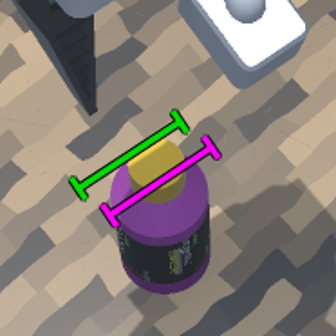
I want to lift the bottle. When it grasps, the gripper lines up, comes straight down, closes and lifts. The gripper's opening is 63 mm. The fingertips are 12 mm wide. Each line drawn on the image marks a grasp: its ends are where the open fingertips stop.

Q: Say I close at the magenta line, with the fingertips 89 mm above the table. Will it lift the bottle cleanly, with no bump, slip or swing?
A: Yes.
